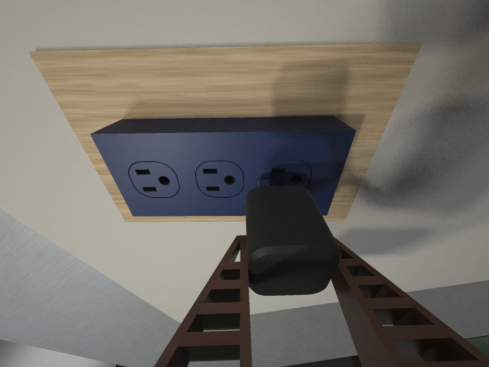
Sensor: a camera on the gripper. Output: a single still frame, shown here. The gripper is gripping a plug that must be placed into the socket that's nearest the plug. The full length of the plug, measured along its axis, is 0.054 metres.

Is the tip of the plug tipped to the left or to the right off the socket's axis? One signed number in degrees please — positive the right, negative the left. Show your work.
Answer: Tip at (271, 188)
50 mm back along its center line: (290, 266)
If it were straight, that would be at (285, 266)
The difference has a component of 4.2 px to the right
At about 2.65 px/mm, that's 4.2 / 2.65 = 1.6 mm
Its back end leans asin(1.6 / 50) = 2° that way, so its tip points to the left
So: -2

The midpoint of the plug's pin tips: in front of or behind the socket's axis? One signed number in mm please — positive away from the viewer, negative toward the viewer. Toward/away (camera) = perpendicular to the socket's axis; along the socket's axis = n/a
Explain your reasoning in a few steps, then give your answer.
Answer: Tip at (271, 188), socket at (286, 179)
Gap along the axis ≈ 1.8 mm
Pushed straight in, it lands at (270, 186)
Its miss has a component of 3.2 px away from the viewer
Scale that way ≈ 1.32 px/mm
Offset = 3.2 / 1.32 = 2.4 mm
So: 2.4

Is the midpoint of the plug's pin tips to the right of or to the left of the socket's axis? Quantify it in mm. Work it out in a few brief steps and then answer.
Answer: Tip at (271, 188), socket at (286, 179)
Gap along the axis ≈ 1.8 mm
Pushed straight in, it lands at (270, 186)
Its miss has a component of 16.8 px to the left
Scale that way ≈ 1.66 px/mm
Offset = 16.8 / 1.66 = 10.1 mm
So: left, 10.1 mm

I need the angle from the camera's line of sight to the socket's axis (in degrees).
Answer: 36 deg

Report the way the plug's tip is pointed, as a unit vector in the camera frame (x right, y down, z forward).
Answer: [-0.02, -0.57, 0.82]

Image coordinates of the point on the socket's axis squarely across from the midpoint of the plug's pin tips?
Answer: (286, 181)
